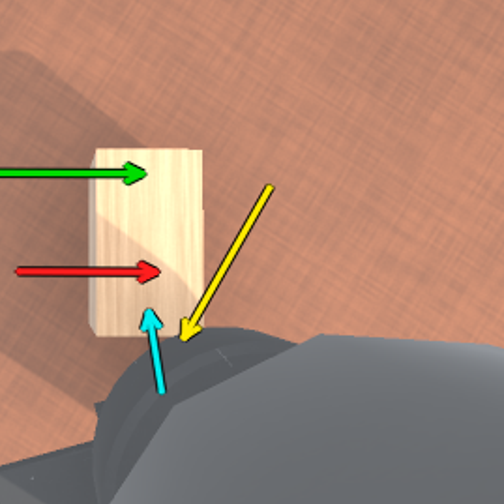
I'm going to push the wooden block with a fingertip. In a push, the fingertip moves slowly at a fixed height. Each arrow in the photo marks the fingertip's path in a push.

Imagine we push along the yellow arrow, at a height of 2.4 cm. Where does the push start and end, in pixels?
From (269, 187) to (184, 337)

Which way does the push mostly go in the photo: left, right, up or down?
down

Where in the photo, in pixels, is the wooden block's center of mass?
(140, 244)

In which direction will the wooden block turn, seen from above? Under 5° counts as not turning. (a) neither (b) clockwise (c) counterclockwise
b
